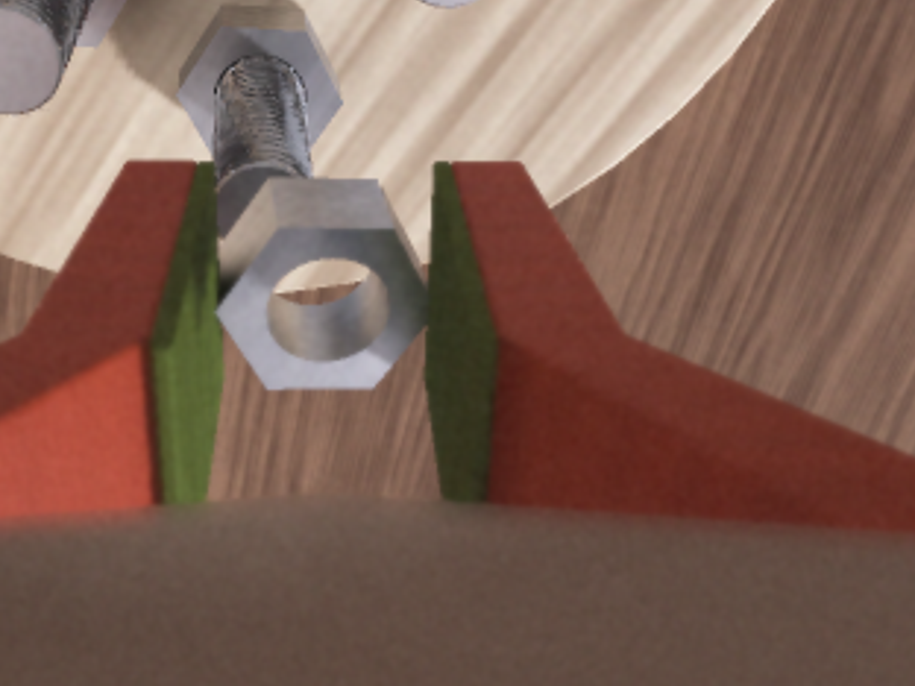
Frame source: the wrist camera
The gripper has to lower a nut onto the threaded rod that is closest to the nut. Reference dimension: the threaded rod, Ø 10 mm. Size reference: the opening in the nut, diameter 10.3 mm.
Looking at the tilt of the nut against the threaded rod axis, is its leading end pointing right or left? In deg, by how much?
3.8 degrees left
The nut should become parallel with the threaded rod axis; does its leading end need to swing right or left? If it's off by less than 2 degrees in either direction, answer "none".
Right
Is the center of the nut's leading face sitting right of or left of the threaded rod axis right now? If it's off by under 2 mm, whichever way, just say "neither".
Right
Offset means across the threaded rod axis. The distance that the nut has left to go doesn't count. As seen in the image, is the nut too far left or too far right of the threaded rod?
Too far right
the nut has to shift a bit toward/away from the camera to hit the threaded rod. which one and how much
toward, 2.1 mm
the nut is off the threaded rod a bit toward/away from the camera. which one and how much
away, 2.1 mm
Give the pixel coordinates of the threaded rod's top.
[263, 212]
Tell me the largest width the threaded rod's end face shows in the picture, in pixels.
106
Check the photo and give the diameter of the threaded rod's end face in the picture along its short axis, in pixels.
95
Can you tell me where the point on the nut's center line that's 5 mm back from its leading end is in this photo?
[323, 288]
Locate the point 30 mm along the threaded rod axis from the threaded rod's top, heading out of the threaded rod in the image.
[268, 403]
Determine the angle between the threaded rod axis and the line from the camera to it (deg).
26.1
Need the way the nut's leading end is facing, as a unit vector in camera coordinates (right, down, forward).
[-0.14, -0.56, 0.82]
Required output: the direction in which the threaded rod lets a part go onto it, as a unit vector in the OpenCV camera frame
[-0.07, -0.50, 0.86]
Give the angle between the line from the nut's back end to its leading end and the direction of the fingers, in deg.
10.3
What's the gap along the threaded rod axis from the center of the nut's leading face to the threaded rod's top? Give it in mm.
5.1 mm
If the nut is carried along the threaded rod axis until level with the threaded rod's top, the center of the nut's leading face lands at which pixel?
[313, 230]
